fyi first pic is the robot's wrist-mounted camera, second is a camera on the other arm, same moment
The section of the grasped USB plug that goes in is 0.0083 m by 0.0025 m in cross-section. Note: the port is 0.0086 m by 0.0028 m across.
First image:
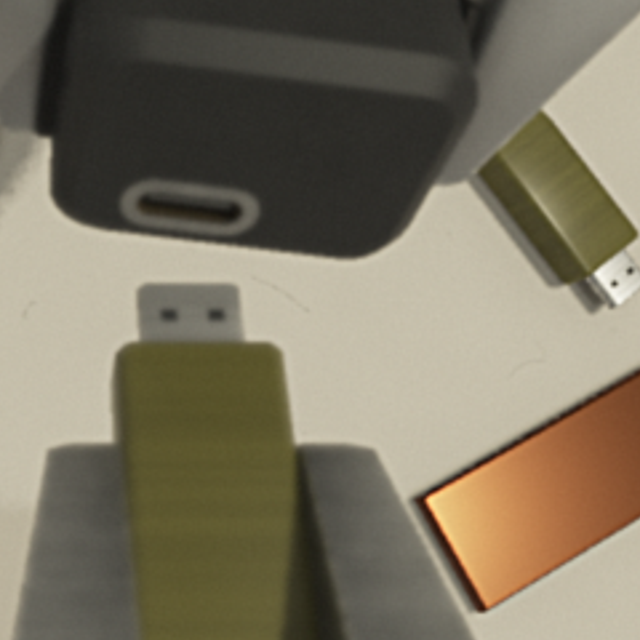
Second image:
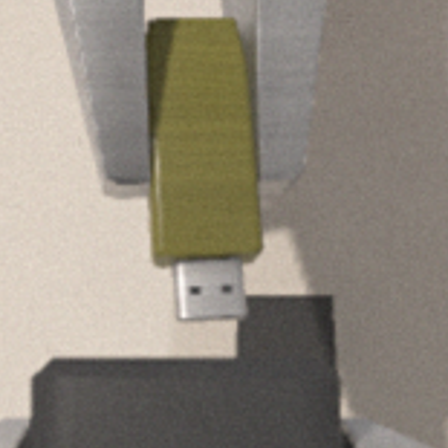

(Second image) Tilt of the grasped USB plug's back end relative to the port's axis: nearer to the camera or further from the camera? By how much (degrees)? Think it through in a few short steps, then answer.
Tip at (211, 320)
30 mm back along its center line: (193, 77)
If it were straight, that would be at (210, 69)
The difference has a component of 6.5 px further from the camera
At about 2.88 px/mm, that's 6.5 / 2.88 = 2.3 mm
Its back end leans asin(2.3 / 30) = 4° that way, so its tip points nearer to the camera
Final answer: further, 4 deg
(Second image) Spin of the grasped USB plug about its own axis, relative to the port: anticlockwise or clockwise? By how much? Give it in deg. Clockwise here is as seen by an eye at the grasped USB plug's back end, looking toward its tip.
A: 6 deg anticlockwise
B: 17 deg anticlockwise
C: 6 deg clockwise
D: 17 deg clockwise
A
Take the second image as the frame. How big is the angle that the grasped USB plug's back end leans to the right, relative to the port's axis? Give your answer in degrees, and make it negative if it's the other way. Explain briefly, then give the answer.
Tip at (211, 320)
30 mm back along its center line: (193, 77)
If it were straight, that would be at (210, 69)
The difference has a component of 17.5 px to the left
At about 8.27 px/mm, that's 17.5 / 8.27 = 2.1 mm
Its back end leans asin(2.1 / 30) = 4° that way, so its tip points to the right
Final answer: -4
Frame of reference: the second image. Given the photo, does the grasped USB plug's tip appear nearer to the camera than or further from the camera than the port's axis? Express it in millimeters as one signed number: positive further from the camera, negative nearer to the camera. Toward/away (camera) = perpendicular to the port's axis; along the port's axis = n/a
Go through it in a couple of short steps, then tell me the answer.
The second image: tip at (211, 320), port at (219, 360)
The first image: tip at (187, 289), port at (189, 208)
Let g be the gap along the axis, d the offset away from the second image's camera, and s the offset to the right in the second image
s ≈ -0.9 mm
In the second image it looks 4.6 mm out along the axis: 1.0 g - 0.02 d = 4.6
In the first image it looks 6.4 mm out along the axis: 0.72 g + 0.66 d - 0.21 s = 6.4
Solving: g = 4.7 mm, d = 4.3 mm
Final answer: +4.3
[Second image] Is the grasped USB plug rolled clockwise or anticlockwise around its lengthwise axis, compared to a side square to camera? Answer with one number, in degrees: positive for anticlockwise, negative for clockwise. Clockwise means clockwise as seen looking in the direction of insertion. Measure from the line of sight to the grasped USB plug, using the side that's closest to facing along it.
+8
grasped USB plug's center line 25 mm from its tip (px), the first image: (213, 583)
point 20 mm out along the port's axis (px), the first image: (197, 417)
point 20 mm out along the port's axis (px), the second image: (219, 180)
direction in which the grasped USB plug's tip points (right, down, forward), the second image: [0.07, 0.97, -0.22]
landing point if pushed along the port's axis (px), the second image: (211, 361)
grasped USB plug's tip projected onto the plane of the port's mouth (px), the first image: (185, 245)
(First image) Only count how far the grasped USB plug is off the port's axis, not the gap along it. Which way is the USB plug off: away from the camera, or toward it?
away
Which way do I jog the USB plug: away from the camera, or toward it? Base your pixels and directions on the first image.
toward
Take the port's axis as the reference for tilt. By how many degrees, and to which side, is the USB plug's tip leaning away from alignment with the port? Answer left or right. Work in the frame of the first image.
3 degrees, left
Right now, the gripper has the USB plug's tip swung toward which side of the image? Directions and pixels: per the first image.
Left
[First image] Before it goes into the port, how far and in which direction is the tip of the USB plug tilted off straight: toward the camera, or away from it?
5° toward the camera
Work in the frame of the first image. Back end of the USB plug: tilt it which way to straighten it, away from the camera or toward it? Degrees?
Toward the camera, 5°
